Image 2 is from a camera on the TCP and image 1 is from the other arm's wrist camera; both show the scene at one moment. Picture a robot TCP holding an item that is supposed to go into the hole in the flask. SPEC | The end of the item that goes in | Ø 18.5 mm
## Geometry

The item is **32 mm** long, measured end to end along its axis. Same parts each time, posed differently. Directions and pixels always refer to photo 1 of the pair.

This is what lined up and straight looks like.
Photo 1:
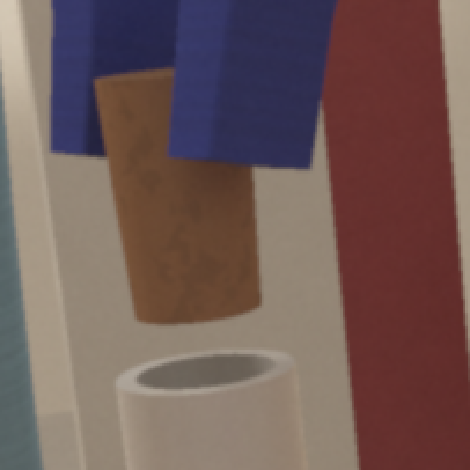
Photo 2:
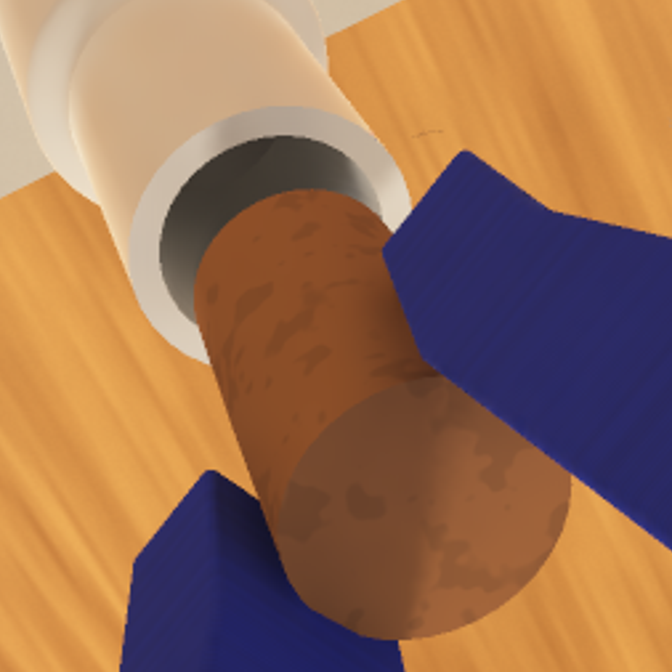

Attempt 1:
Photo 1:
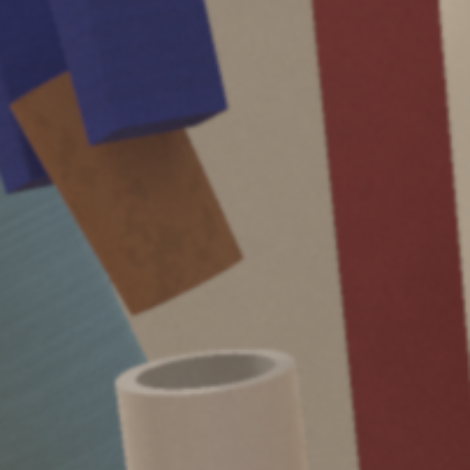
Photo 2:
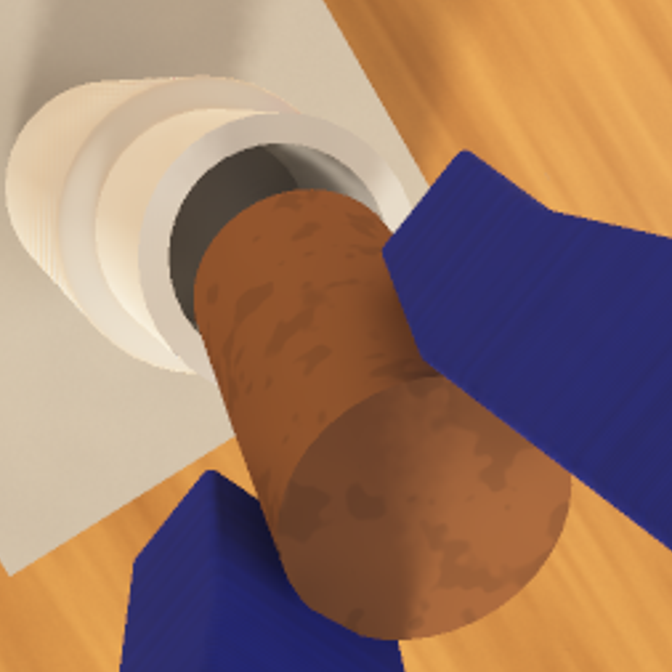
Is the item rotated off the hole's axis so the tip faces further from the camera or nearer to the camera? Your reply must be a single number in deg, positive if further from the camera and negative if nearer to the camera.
-6

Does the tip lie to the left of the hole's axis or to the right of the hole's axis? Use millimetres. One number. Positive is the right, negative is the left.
-1.0

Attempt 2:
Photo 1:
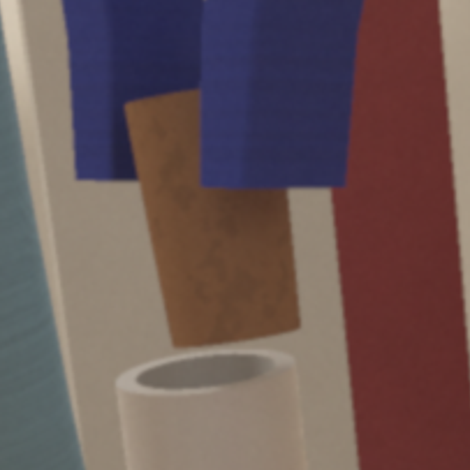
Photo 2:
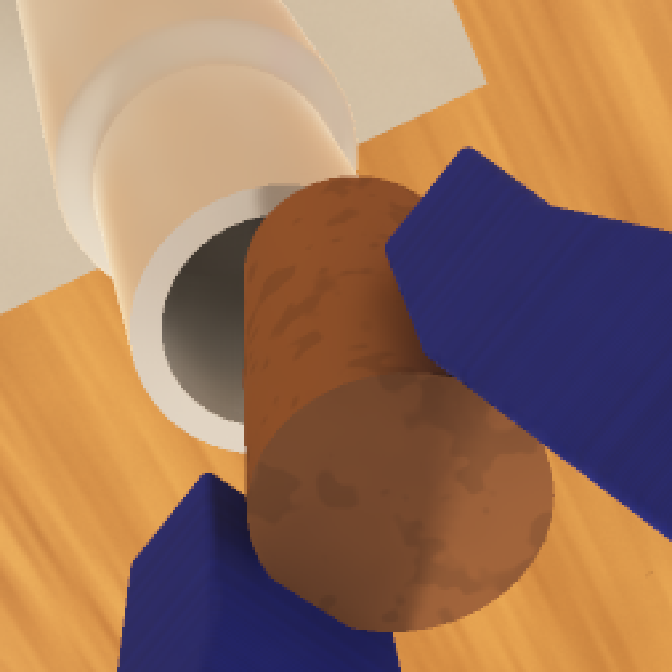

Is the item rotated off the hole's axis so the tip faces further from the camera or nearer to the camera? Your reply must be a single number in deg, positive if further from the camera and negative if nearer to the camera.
-8

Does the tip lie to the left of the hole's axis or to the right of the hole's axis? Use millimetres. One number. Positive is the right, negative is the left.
4.6
